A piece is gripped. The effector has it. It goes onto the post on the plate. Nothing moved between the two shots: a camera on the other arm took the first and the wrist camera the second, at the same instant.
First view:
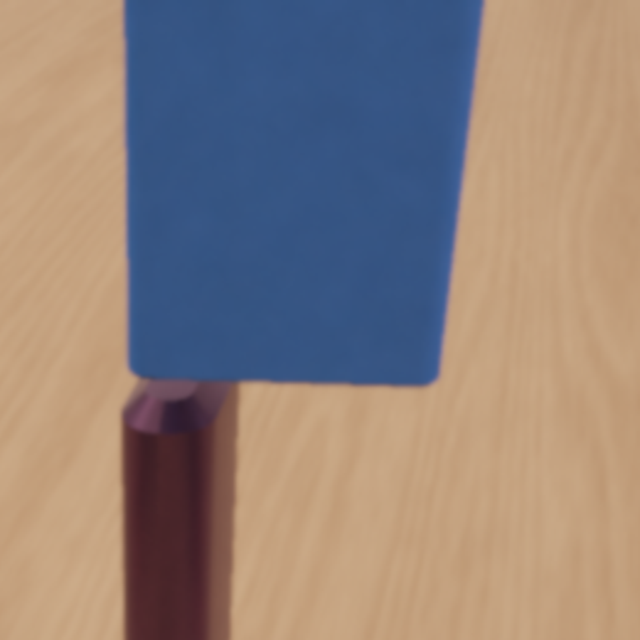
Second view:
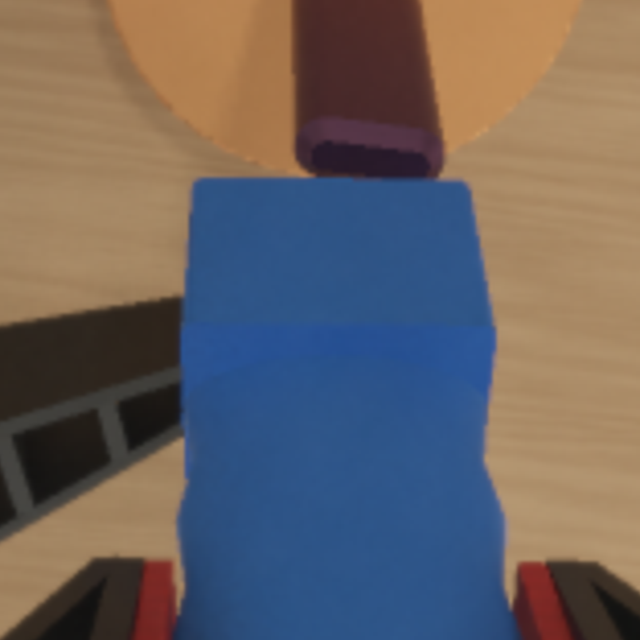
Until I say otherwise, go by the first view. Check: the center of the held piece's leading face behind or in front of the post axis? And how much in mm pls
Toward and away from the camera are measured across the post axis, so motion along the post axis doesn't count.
in front, 4.5 mm

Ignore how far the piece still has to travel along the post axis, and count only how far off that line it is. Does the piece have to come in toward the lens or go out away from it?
out

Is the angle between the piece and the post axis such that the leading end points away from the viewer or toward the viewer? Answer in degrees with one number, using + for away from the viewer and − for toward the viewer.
0

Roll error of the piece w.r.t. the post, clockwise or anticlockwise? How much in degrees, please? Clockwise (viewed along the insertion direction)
anticlockwise, 7 deg
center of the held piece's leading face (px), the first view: (287, 298)
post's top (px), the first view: (182, 363)
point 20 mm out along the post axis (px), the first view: (186, 66)
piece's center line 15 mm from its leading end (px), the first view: (300, 56)
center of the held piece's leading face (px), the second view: (328, 258)
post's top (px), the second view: (370, 161)
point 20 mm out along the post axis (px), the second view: (380, 271)
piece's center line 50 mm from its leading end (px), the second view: (345, 612)
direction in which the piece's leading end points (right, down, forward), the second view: [0.00, -0.67, 0.75]
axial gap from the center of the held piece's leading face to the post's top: 6.6 mm
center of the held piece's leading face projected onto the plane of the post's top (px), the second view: (326, 223)
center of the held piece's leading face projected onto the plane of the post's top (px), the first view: (282, 392)
